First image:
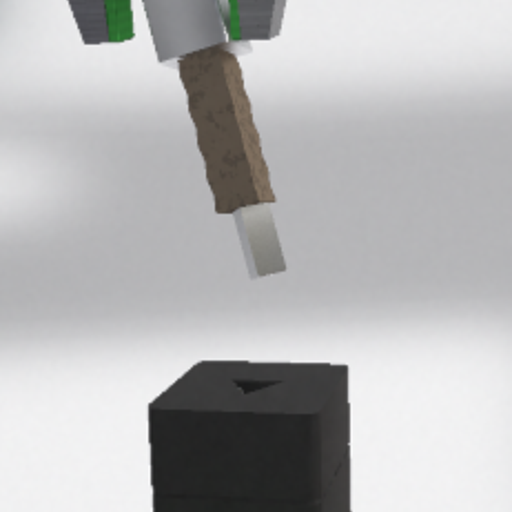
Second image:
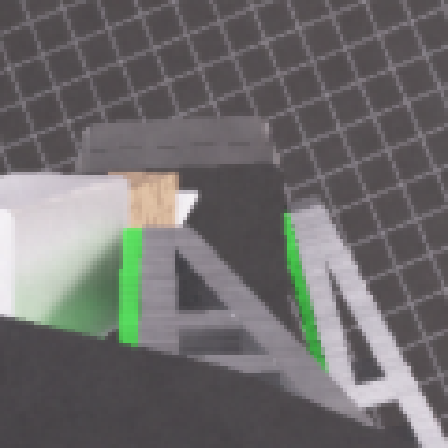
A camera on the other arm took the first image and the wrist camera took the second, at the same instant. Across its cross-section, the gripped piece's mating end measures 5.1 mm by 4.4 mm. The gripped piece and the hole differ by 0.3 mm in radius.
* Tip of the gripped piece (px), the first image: (265, 276)
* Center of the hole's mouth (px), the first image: (253, 384)
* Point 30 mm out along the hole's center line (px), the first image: (244, 134)
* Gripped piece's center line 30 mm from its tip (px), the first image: (204, 48)
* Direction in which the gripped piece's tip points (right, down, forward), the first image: [0.26, 0.97, -0.01]
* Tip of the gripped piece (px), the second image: (172, 208)
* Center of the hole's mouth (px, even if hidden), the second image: (182, 280)
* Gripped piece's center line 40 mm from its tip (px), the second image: (13, 268)
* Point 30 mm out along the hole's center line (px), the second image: (184, 381)
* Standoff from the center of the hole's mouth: 12 mm
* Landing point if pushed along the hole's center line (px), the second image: (171, 180)
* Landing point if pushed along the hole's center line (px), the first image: (268, 364)

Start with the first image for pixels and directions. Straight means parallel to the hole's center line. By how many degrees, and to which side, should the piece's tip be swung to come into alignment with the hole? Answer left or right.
13 degrees, left

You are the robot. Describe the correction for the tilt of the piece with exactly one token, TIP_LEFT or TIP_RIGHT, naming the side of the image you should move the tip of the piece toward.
TIP_LEFT

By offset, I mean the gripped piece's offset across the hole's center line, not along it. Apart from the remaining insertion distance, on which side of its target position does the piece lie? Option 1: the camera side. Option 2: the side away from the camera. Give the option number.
2

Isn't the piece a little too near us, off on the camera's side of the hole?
No

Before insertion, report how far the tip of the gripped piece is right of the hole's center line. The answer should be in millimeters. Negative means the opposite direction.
2

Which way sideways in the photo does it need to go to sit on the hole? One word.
left

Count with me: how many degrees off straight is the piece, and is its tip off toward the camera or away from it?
11 degrees, toward the camera.

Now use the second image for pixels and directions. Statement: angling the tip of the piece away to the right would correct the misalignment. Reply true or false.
false

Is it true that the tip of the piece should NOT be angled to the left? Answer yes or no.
no
